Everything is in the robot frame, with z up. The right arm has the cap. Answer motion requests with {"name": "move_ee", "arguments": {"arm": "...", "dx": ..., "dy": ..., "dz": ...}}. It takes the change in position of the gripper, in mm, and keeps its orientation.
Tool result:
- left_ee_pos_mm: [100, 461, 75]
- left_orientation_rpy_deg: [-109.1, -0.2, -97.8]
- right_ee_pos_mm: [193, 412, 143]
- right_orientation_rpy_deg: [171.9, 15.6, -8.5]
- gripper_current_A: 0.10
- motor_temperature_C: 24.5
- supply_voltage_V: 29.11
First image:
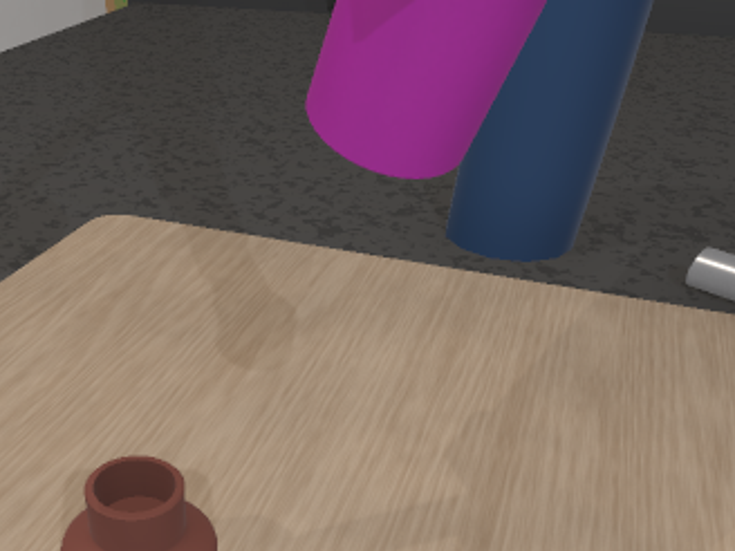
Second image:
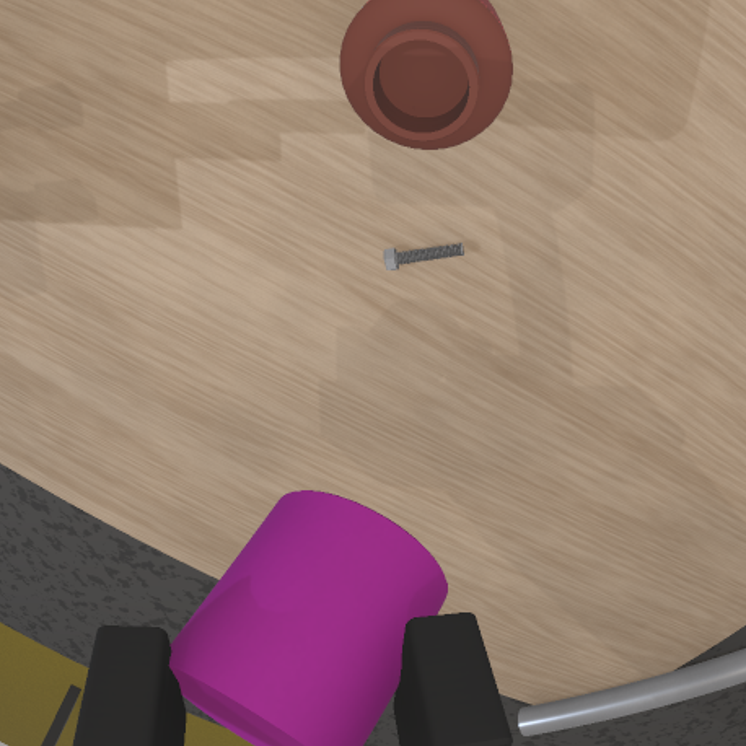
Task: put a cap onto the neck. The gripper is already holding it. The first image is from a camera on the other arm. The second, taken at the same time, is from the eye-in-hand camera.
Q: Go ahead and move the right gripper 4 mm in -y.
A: {"name": "move_ee", "arguments": {"arm": "right", "dx": 0, "dy": -4, "dz": 0}}
